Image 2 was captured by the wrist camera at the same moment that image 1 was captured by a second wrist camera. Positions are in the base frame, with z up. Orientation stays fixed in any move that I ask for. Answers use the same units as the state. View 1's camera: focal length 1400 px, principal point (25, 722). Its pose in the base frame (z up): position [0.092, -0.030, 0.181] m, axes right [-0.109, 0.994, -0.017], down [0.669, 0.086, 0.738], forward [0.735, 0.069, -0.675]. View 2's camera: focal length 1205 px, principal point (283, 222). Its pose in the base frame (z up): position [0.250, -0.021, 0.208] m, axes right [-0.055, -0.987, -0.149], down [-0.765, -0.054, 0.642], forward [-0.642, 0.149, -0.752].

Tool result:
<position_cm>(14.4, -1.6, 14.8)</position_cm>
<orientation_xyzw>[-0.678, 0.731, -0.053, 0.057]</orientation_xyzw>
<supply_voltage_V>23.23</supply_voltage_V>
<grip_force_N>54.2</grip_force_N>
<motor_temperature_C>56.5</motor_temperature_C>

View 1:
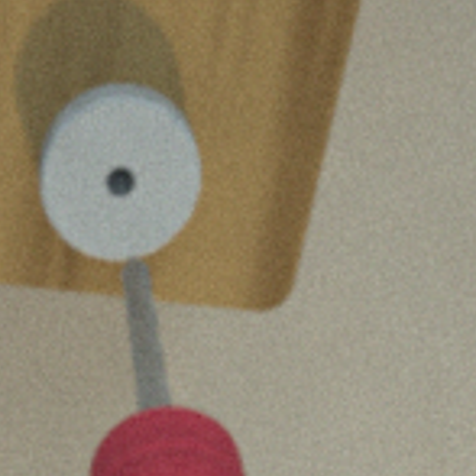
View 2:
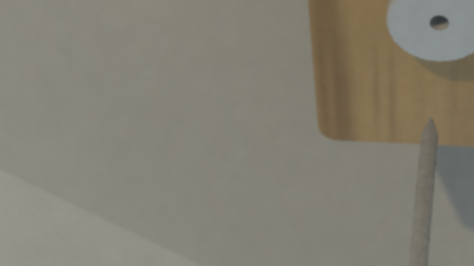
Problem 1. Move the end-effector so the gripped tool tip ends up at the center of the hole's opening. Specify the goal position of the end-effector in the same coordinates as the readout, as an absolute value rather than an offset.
(14.7, -1.6, 12.8)

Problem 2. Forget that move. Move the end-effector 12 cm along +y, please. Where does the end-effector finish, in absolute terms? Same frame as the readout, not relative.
(14.4, 10.4, 14.8)
